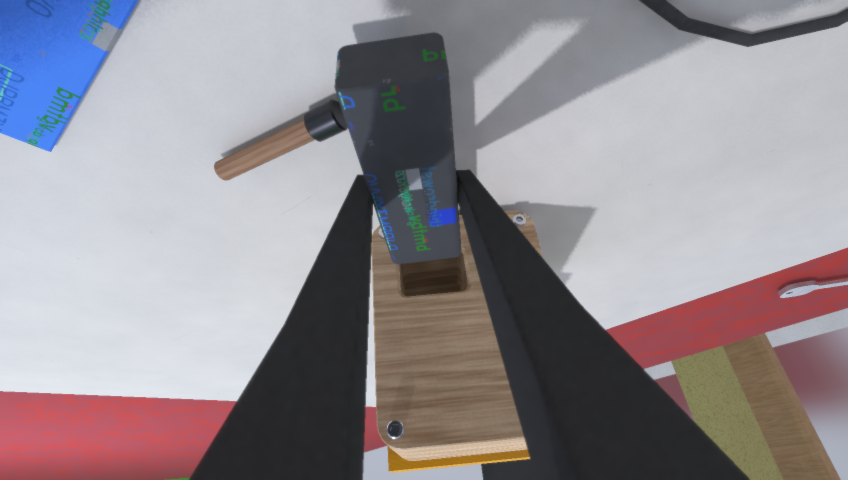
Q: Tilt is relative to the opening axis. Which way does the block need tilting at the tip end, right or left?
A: Left
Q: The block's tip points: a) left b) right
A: b
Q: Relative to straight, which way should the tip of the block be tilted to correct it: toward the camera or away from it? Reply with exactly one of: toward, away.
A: away
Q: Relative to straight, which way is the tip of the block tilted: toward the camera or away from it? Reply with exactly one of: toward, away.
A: toward
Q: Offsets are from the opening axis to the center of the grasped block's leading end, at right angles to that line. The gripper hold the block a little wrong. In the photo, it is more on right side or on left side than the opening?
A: Left side
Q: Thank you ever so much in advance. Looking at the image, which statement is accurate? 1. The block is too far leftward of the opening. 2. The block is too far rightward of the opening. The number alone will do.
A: 1
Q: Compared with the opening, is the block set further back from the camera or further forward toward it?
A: Further back
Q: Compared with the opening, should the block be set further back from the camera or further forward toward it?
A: Further forward
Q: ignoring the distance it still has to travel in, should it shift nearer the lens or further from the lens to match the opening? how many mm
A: nearer the lens, 4.6 mm
